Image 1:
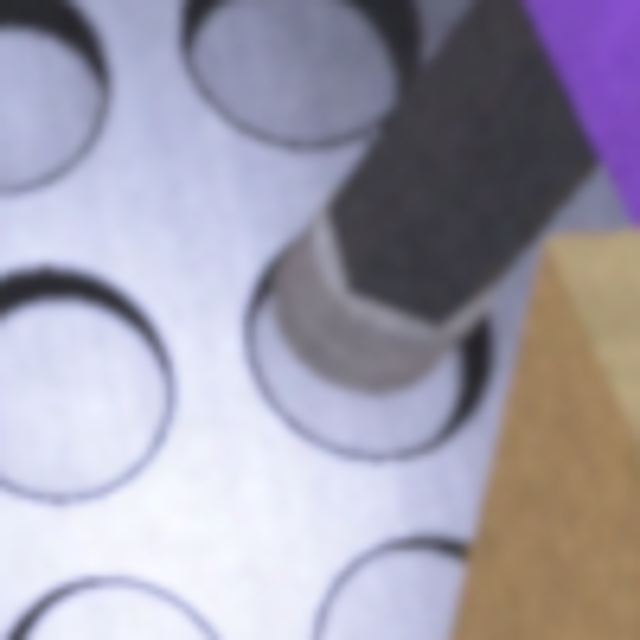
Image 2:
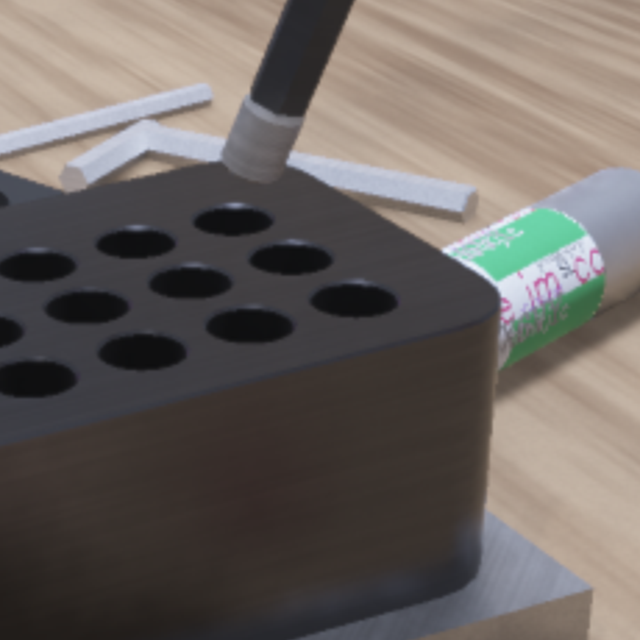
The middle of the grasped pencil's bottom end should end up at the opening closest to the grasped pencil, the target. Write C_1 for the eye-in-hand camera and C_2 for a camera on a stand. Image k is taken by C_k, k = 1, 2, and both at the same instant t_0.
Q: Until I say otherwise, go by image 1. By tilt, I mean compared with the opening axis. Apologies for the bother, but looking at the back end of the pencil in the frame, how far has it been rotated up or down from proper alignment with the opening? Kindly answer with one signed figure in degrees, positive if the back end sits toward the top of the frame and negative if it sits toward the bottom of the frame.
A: +15°
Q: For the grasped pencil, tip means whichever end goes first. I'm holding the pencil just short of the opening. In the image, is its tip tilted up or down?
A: Down
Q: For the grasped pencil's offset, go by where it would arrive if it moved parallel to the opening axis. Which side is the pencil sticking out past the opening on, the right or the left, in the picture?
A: left
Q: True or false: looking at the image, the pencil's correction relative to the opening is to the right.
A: True
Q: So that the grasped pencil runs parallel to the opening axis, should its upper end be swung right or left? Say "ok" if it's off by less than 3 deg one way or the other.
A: Left
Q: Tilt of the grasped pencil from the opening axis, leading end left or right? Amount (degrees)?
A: Left, 14 deg
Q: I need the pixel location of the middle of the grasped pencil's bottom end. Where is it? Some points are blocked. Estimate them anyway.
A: (353, 318)
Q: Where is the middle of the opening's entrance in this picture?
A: (368, 339)
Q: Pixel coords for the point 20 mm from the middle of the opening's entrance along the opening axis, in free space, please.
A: (386, 313)
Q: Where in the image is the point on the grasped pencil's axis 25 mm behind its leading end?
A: (524, 101)
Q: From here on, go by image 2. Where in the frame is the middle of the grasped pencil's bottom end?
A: (247, 171)
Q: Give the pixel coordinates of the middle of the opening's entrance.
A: (249, 323)
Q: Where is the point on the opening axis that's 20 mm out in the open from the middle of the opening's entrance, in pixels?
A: (253, 166)
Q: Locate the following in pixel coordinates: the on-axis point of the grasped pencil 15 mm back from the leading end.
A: (295, 58)
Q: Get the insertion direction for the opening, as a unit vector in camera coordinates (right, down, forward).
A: [0.09, 0.88, 0.48]
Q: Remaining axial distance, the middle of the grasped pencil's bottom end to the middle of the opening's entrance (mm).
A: 19 mm
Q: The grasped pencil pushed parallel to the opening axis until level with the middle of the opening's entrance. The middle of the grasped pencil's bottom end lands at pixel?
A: (244, 319)
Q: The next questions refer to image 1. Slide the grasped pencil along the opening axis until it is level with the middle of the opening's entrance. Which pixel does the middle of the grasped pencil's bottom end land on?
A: (339, 342)
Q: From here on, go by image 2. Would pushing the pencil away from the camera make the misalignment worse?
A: Yes
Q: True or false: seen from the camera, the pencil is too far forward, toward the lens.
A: False
